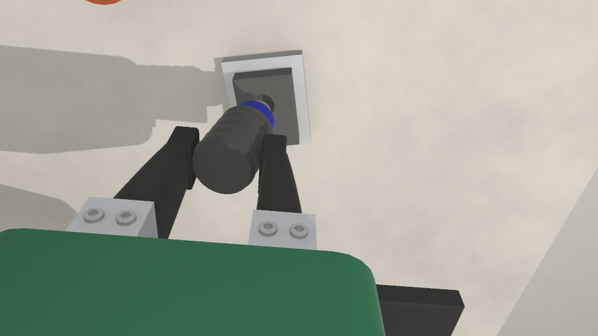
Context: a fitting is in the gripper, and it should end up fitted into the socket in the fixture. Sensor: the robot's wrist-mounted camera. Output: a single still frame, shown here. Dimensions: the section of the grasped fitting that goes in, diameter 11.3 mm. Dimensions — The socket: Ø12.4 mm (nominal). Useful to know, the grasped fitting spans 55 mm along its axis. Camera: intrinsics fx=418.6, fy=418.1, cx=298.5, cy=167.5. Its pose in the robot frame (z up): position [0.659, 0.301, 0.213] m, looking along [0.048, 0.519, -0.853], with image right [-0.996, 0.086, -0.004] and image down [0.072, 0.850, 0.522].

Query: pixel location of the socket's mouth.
[262, 106]

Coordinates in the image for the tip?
[259, 111]

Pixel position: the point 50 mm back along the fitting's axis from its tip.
[225, 162]

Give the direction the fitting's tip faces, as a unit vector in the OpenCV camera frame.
[0.18, -0.50, 0.85]

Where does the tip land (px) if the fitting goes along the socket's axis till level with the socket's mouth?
[261, 102]

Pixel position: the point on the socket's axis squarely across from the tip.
[260, 114]

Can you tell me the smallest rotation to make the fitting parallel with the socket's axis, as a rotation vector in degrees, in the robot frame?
[-2, -10, 0]

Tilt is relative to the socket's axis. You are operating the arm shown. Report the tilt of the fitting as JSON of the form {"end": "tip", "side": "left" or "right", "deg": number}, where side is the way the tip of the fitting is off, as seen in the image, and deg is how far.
{"end": "tip", "side": "right", "deg": 10}

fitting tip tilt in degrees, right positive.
10

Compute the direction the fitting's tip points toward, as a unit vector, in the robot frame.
[-0.17, 0.03, -0.99]

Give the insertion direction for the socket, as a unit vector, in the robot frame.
[0.00, 0.00, -1.00]

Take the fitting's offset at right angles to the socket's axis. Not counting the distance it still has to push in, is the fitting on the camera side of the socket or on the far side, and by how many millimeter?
On the camera side, 2 mm.

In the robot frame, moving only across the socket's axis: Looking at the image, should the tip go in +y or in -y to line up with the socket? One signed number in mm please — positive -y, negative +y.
-2
